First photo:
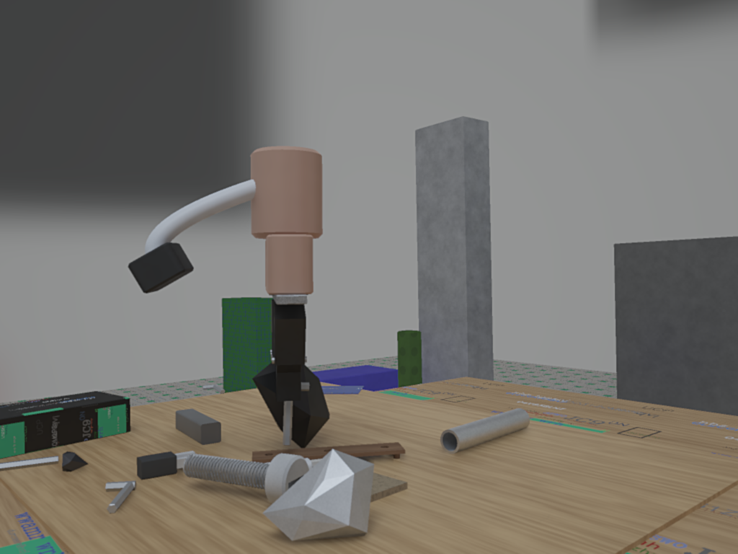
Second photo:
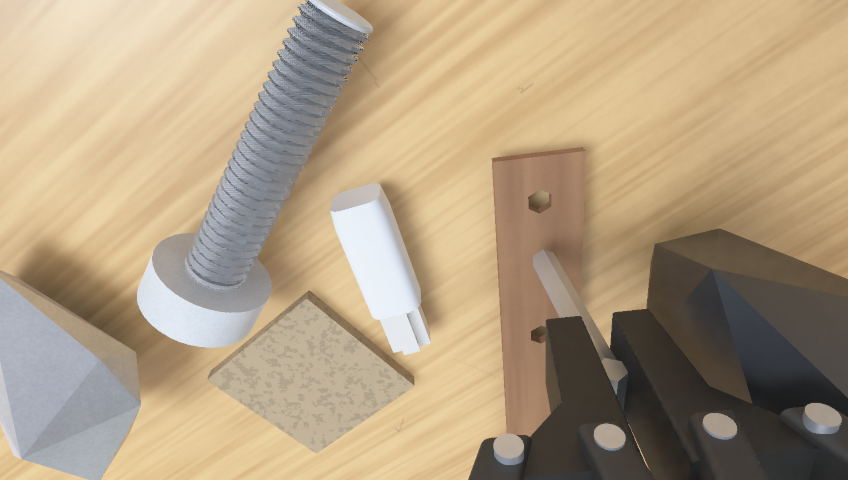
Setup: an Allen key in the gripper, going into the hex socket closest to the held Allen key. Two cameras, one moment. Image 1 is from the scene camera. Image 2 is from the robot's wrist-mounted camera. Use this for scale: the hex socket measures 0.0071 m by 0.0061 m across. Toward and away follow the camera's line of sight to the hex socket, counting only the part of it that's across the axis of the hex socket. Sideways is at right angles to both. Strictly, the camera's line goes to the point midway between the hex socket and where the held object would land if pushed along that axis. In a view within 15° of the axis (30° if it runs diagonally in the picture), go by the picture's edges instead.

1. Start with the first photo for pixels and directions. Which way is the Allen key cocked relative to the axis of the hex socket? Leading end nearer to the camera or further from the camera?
nearer
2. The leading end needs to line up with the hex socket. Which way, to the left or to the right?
left
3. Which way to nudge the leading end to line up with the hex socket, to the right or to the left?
left
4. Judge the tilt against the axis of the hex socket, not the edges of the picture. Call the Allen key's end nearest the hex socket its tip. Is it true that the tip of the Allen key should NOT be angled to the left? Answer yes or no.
yes
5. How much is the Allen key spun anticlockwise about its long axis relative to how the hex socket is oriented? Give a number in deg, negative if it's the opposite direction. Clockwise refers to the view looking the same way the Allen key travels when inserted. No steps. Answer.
0
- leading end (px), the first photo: (286, 445)
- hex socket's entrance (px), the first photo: (269, 454)
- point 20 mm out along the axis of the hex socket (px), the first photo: (268, 428)
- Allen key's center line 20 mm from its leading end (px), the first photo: (287, 418)
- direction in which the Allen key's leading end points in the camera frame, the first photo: [-0.02, 1.00, -0.08]
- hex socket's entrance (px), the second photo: (539, 201)
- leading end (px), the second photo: (542, 258)
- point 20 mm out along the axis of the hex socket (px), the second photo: (559, 238)
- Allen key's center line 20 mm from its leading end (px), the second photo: (568, 305)
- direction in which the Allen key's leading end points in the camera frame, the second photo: [-0.12, -0.52, 0.84]
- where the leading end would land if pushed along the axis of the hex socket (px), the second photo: (537, 246)
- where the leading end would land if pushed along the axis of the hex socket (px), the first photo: (287, 453)
